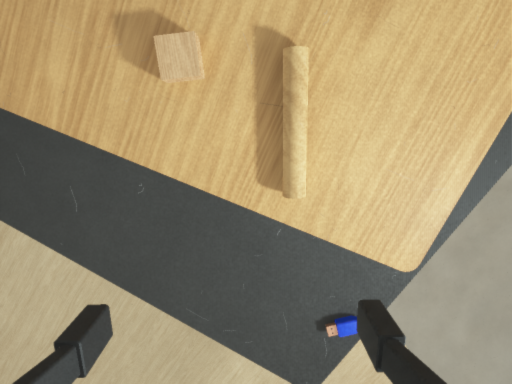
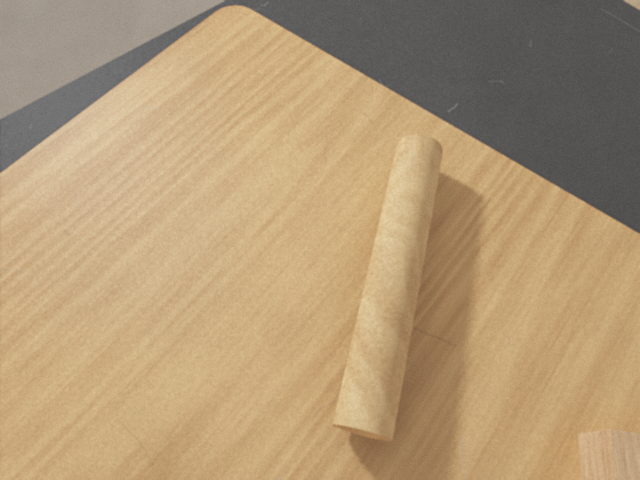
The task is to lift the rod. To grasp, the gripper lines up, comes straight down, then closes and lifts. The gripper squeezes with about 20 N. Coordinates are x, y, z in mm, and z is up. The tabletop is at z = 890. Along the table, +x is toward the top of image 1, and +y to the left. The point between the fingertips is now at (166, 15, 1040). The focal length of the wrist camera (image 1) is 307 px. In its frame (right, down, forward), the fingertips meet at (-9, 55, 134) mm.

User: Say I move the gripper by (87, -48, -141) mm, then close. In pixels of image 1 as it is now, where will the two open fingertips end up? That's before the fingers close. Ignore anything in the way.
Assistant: (236, 116) and (367, 114)

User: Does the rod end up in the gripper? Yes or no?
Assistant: Yes
